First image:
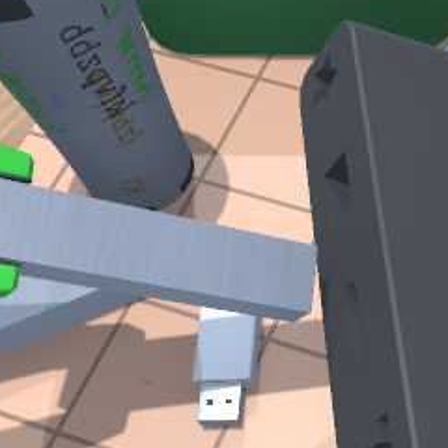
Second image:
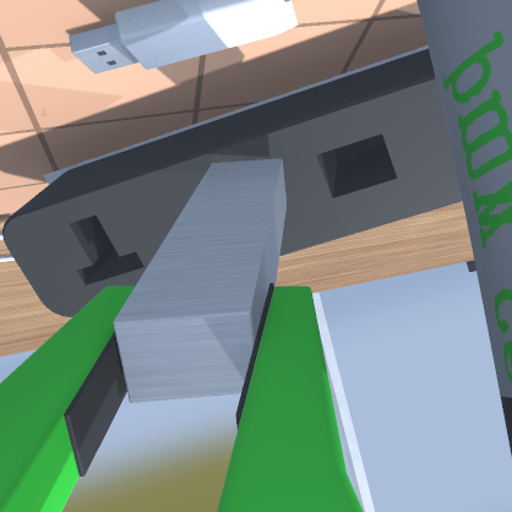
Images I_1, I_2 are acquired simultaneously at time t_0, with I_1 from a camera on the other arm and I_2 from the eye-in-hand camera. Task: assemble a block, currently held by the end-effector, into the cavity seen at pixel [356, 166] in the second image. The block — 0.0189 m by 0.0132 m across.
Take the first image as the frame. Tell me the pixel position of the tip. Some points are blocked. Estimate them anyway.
(306, 284)
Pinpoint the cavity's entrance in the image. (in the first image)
(337, 191)
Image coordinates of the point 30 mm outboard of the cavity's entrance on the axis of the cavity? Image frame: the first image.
(238, 171)
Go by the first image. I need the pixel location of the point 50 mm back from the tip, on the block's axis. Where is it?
(118, 248)
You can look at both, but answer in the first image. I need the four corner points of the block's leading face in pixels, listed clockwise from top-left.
(301, 258), (318, 246), (311, 312), (294, 322)
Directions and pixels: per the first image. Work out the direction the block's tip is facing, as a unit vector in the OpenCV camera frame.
[0.87, 0.20, 0.45]
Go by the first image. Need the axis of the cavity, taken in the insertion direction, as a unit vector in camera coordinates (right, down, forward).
[0.82, 0.15, 0.55]
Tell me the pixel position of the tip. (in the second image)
(250, 183)
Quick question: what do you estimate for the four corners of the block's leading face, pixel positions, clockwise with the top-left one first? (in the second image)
(212, 162), (282, 158), (286, 204), (218, 209)
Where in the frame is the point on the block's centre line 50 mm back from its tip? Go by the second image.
(225, 252)
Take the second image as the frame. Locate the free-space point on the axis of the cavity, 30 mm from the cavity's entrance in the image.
(355, 208)
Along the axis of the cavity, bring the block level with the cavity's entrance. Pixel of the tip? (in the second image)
(255, 172)
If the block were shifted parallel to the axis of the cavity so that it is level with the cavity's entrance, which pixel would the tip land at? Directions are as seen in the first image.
(335, 288)
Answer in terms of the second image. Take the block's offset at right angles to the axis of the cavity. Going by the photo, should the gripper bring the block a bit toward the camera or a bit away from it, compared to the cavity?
A bit toward the camera, 9.4 mm.
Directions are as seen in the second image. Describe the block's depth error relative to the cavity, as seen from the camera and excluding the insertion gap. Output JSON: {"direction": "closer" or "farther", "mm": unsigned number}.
{"direction": "farther", "mm": 9.4}
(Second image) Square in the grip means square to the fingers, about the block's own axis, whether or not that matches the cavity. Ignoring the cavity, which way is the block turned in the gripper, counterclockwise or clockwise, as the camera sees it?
It's turned counterclockwise in the gripper.
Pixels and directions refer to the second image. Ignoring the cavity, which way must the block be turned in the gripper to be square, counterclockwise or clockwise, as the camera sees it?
It must be turned clockwise in the gripper.
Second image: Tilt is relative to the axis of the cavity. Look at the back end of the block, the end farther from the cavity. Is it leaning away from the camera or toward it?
Toward it
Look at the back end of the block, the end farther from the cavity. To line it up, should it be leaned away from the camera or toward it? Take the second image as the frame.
Away
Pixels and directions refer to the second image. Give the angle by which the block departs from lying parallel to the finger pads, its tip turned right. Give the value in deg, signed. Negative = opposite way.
-4
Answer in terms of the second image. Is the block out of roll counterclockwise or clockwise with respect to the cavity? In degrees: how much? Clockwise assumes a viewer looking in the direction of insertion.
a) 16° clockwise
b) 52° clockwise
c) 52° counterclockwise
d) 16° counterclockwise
a
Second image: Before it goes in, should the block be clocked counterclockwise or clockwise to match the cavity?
counterclockwise
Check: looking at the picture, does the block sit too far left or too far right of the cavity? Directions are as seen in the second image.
Too far left
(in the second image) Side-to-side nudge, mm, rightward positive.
27.7 mm
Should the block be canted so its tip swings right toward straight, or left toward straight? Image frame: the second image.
Right
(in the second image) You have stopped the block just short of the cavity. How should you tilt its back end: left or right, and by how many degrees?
Left, 3°
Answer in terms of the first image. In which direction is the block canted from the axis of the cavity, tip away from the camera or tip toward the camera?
toward
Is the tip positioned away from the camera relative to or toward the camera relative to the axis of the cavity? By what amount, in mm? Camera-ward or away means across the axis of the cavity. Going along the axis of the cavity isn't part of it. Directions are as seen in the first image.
toward, 9.9 mm
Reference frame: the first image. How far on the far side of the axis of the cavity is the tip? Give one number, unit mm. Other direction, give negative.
-9.9
